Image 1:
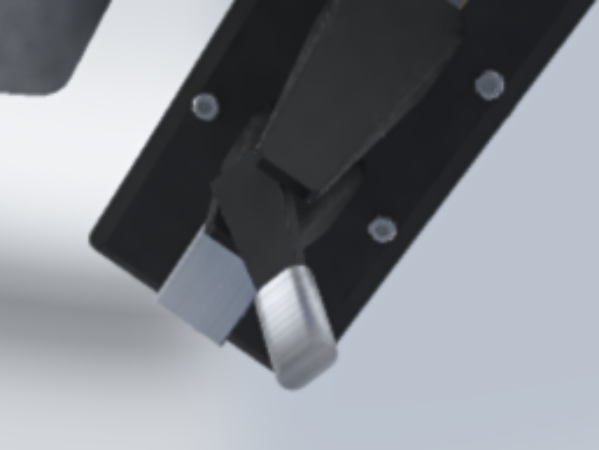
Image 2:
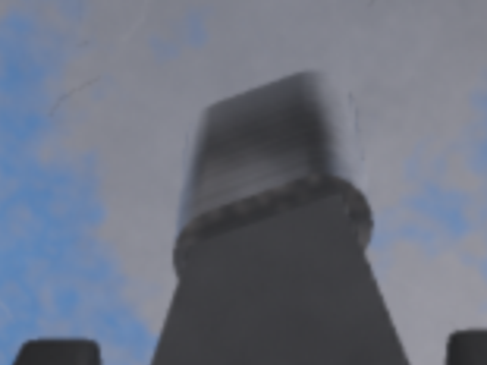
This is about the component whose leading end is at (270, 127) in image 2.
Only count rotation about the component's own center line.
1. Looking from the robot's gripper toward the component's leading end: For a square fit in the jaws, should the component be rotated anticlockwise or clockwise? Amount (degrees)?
Clockwise, 19°

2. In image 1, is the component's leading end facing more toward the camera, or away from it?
Toward
